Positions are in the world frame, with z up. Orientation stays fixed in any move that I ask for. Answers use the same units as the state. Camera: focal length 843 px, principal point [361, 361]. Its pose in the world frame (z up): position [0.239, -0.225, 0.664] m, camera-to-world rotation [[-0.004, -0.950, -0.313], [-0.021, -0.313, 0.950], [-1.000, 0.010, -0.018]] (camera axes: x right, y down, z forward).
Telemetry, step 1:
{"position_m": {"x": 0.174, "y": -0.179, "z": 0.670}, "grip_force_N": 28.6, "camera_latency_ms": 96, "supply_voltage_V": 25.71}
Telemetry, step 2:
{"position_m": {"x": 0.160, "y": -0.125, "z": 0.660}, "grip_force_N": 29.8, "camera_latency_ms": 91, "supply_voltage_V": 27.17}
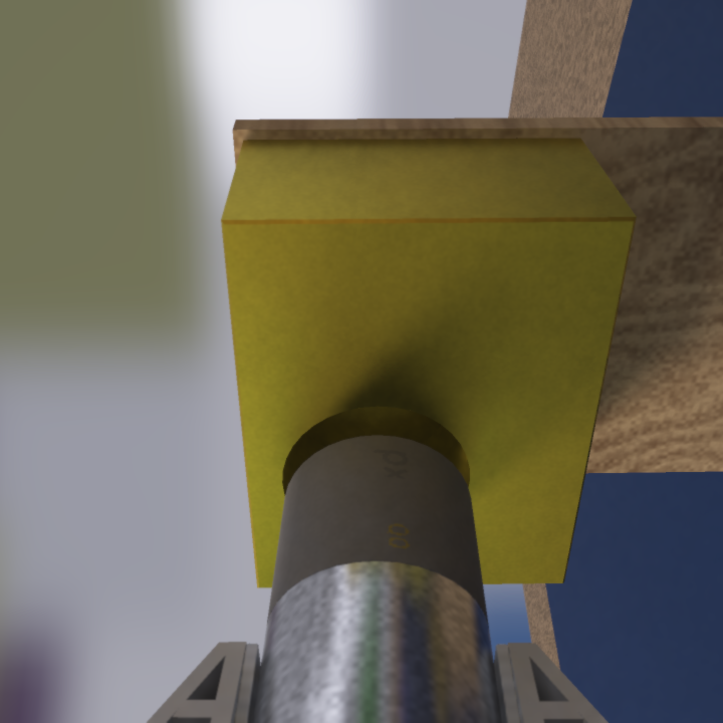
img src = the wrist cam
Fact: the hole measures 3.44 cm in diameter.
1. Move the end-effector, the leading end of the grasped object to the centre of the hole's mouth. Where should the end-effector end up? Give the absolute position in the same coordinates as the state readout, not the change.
{"x": 0.162, "y": -0.118, "z": 0.660}

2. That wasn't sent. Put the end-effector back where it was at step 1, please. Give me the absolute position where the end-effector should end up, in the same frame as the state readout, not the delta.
{"x": 0.174, "y": -0.179, "z": 0.670}
